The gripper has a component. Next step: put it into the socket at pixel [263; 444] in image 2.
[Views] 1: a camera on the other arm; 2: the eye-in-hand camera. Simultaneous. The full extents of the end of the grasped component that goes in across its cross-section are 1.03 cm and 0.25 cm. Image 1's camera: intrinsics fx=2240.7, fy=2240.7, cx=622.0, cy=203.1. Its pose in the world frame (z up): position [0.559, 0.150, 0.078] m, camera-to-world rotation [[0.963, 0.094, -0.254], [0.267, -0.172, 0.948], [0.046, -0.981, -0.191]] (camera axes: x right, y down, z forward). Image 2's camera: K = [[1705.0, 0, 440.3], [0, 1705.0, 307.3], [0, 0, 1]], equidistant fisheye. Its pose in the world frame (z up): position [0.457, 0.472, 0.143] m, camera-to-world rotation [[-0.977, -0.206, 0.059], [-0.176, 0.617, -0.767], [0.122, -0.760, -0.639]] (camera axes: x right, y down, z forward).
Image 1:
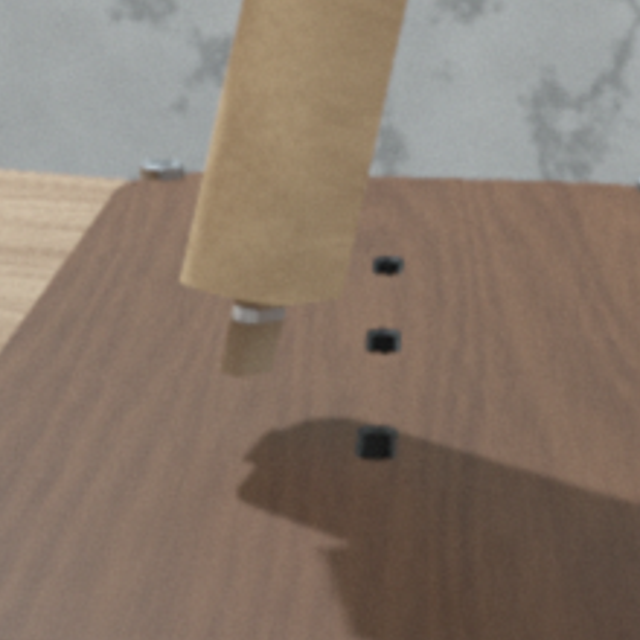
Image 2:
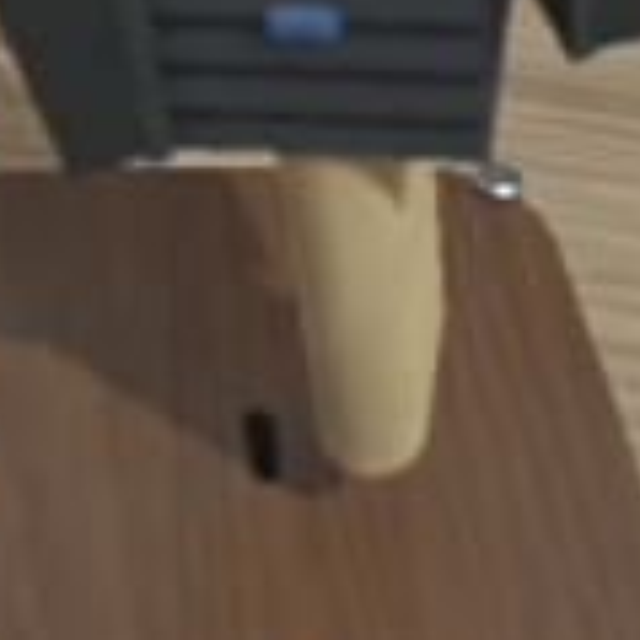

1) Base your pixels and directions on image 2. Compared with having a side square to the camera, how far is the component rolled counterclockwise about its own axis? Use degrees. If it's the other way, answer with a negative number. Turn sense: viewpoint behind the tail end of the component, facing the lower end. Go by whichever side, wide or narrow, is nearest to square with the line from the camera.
-13

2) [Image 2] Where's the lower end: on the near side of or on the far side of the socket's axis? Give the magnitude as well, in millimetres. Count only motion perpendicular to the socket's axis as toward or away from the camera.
0.0 mm

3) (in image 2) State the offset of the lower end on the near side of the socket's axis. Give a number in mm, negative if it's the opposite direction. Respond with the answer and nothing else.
0.0

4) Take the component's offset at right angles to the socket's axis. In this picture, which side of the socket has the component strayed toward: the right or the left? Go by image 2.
It has strayed toward the right.

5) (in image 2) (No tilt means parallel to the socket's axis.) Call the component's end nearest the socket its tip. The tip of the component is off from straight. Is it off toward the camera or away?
away

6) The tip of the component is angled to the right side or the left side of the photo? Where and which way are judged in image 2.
It is angled to the right side.

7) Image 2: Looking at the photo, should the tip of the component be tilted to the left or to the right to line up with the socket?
To the left.

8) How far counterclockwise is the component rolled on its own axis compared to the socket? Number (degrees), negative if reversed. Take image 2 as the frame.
-16

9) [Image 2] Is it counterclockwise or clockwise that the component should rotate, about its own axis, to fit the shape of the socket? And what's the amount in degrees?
counterclockwise, 16°

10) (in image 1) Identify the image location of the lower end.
(245, 371)

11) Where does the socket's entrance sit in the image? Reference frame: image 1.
(376, 442)

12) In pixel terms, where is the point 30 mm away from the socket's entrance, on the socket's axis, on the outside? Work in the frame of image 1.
(384, 134)

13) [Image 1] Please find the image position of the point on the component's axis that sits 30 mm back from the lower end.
(313, 67)

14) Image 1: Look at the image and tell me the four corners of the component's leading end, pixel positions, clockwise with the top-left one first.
(216, 371), (250, 365), (273, 370), (240, 378)

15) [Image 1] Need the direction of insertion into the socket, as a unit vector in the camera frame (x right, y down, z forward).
[-0.05, 0.98, 0.19]

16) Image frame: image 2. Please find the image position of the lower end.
(389, 417)

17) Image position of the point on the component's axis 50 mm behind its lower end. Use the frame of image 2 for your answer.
(349, 60)

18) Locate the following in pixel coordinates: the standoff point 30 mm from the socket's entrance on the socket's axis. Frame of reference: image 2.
(280, 223)

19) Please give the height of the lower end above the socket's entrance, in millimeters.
6.0 mm

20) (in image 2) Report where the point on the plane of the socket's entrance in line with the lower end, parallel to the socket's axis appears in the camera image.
(383, 457)

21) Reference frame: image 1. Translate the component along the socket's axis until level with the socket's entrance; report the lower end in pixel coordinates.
(245, 431)

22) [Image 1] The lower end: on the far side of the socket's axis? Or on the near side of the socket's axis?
far side

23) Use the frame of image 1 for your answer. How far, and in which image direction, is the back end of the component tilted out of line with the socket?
11° to the right

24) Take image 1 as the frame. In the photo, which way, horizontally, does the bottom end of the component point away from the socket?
Left
